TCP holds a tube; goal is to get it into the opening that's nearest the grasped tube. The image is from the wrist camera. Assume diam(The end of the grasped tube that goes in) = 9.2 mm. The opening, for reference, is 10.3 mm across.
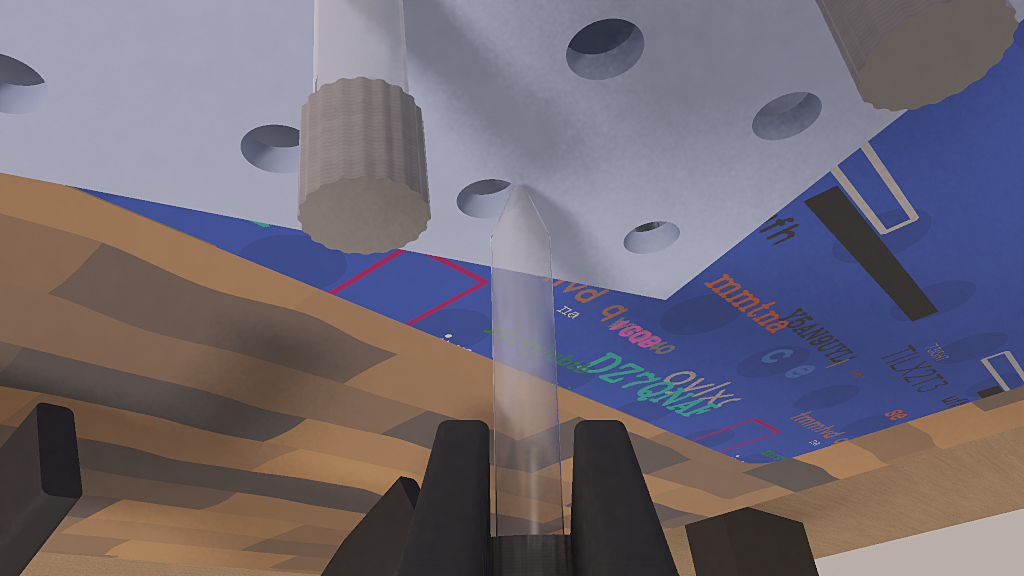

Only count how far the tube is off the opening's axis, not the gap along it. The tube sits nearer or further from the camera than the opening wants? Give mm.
Nearer, 3 mm.

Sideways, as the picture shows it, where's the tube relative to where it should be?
Too far right

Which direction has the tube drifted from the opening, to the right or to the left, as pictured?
It has drifted to the right.

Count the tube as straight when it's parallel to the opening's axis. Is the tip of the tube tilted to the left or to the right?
The tip is tilted to the right.

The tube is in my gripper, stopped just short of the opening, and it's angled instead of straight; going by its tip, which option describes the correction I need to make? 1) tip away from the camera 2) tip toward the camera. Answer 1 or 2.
1

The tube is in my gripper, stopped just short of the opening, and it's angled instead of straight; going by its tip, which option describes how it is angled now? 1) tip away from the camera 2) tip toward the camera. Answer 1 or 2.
2
